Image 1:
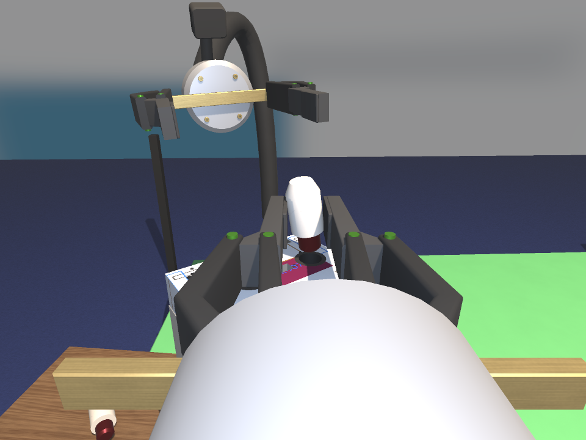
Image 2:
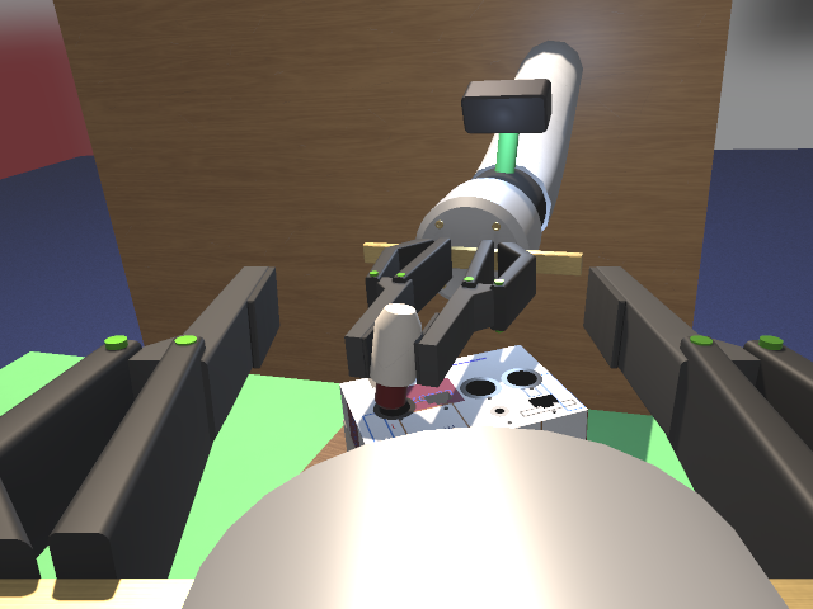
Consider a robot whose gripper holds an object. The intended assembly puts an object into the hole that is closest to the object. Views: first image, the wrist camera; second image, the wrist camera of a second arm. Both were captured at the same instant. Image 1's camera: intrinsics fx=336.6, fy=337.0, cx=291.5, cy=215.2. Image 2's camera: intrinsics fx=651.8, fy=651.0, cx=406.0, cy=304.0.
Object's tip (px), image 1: [310, 248]
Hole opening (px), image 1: [310, 258]
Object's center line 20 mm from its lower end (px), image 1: [306, 220]
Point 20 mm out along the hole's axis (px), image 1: [310, 228]
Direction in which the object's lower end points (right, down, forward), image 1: [0.14, 0.88, 0.46]
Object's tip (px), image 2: [389, 404]
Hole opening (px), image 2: [394, 407]
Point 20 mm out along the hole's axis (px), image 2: [391, 369]
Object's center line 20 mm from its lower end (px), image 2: [394, 363]
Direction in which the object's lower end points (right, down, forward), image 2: [-0.10, 0.93, 0.35]
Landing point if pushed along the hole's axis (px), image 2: [390, 413]
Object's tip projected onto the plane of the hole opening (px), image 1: [310, 254]
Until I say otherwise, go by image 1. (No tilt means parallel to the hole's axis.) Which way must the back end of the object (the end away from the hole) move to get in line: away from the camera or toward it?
Away from the camera
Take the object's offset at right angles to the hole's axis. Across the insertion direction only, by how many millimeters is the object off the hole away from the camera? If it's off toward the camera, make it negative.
+5 mm
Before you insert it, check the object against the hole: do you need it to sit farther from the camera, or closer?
Closer
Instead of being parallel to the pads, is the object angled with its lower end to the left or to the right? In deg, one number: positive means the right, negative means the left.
+8
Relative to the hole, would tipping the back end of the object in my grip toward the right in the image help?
Yes
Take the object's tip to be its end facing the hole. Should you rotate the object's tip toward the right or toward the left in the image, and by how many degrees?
Toward the left, 8°
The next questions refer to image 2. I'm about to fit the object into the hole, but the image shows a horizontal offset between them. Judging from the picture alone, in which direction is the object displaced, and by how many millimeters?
Left, 2 mm.
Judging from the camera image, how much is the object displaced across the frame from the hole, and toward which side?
2 mm toward the left
